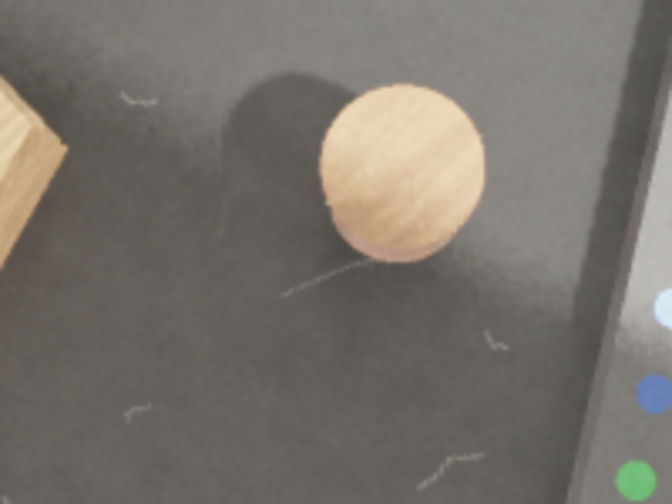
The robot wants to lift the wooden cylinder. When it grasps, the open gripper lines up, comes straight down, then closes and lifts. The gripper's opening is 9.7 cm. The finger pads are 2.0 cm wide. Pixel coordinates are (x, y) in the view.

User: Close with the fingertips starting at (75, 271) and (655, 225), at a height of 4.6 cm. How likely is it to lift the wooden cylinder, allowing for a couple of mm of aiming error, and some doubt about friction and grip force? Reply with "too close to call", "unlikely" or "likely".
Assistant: too close to call
